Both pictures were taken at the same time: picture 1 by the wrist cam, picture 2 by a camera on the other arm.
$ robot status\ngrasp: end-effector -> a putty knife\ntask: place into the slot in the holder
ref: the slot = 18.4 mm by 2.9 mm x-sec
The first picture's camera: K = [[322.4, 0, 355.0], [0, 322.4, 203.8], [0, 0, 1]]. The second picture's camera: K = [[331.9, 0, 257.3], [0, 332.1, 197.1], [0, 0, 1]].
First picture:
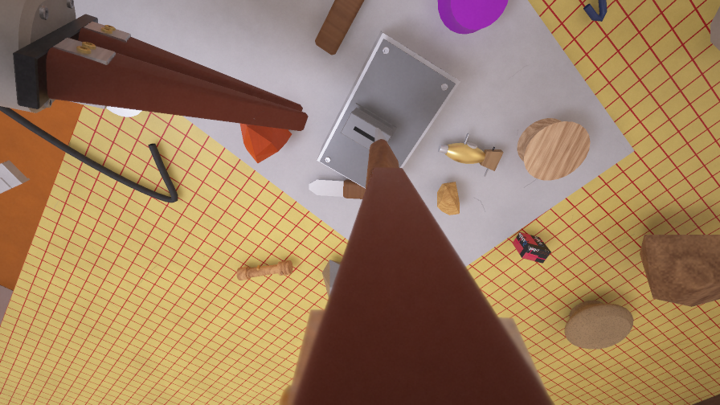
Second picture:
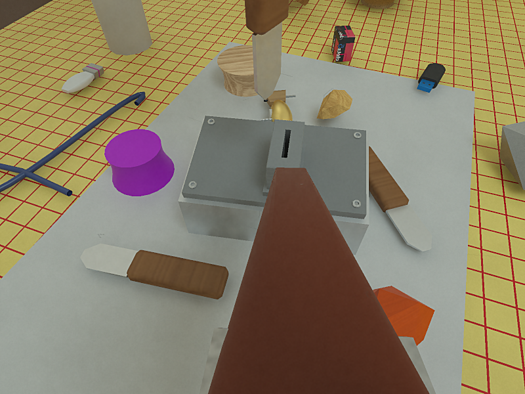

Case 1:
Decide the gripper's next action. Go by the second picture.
Tilt the putty knife's tail end 6 degrees towards the camera, pivoting on its tip. Roll it 30 degrees counterclockwise, as seen from its tail end. Move the putty knife 9.5 mm right and 11.8 mm towards the camera. Then push it straight in.

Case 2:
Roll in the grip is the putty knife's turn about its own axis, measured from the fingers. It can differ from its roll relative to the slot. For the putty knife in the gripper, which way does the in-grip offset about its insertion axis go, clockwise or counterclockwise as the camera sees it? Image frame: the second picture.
counterclockwise

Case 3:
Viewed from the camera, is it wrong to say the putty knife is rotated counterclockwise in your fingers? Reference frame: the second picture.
No
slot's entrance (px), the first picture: [365, 134]
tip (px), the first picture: [383, 136]
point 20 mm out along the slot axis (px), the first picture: [361, 142]
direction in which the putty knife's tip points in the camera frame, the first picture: [0.07, -0.47, 0.88]
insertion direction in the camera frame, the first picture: [0.17, -0.43, 0.89]
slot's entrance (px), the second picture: [286, 143]
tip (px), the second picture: [268, 96]
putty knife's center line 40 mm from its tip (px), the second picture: [267, 10]
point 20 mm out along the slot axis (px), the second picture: [287, 116]
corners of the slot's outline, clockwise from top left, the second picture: [285, 129], [291, 129], [287, 158], [281, 157]
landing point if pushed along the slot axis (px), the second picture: [268, 125]
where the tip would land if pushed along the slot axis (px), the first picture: [386, 129]
